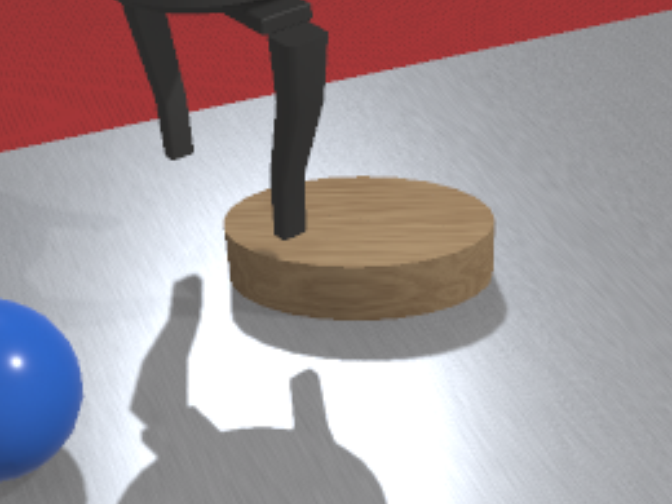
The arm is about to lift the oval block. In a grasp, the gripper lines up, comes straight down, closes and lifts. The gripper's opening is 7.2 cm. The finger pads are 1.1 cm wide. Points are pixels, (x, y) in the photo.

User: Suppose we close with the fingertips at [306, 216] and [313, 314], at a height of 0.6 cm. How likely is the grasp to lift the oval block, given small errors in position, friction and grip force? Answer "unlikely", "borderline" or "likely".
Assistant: likely
